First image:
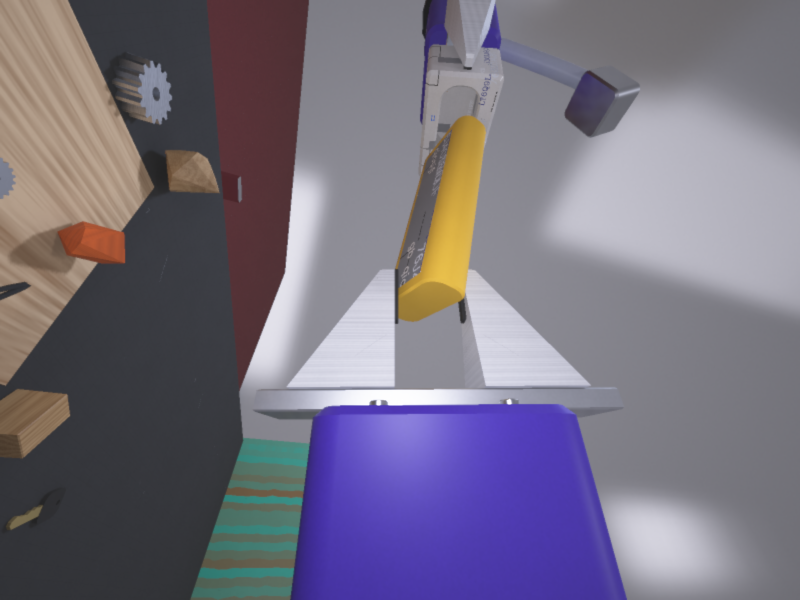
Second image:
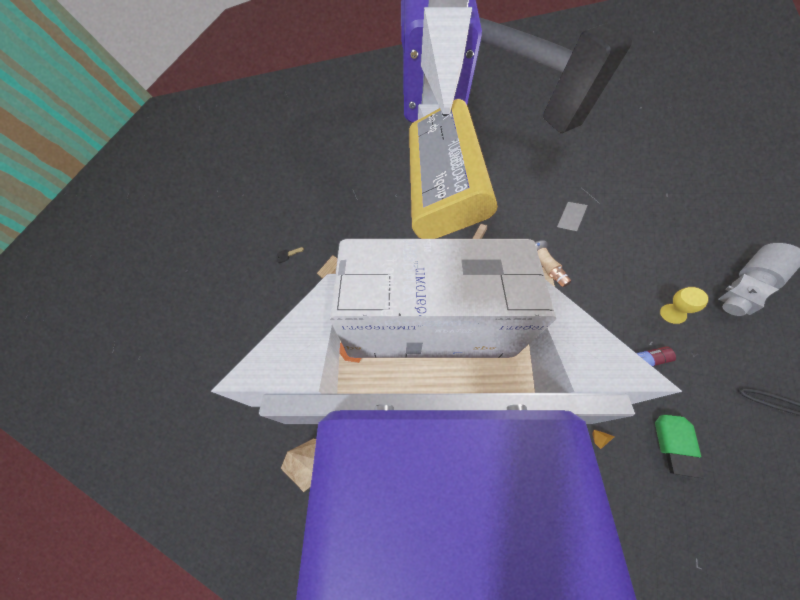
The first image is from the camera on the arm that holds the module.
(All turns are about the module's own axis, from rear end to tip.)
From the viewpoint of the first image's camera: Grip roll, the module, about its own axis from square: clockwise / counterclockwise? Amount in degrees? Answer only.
clockwise, 29 degrees
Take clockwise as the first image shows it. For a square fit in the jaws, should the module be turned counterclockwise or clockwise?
counterclockwise
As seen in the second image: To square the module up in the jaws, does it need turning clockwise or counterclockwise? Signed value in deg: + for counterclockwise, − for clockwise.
-29
